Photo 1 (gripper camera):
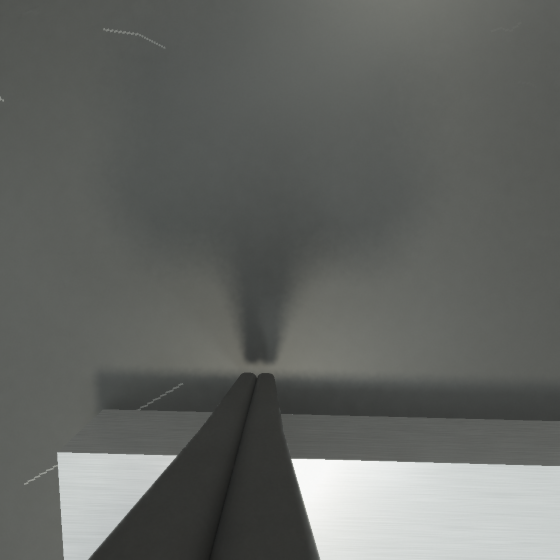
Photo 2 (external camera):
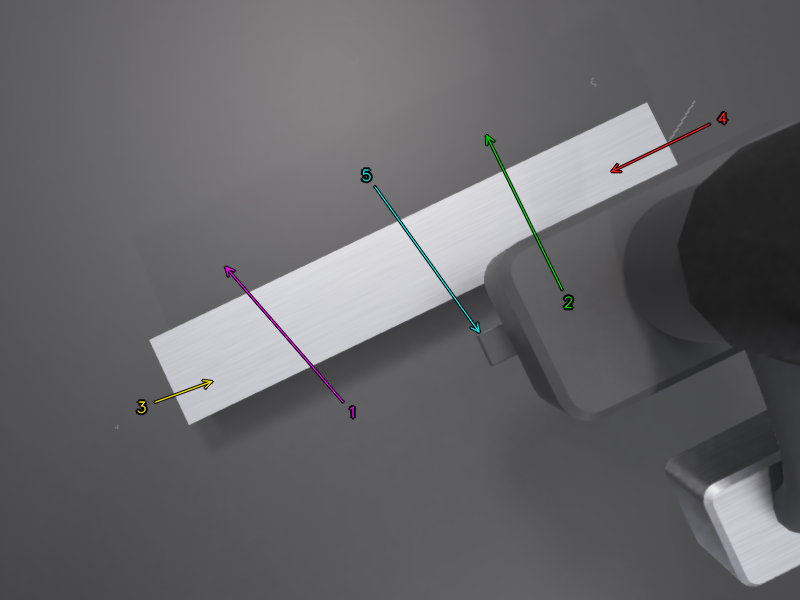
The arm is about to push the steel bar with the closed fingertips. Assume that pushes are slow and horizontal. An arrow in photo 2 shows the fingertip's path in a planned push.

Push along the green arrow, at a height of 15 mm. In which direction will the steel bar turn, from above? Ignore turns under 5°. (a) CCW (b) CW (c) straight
a

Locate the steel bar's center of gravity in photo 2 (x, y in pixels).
(418, 265)
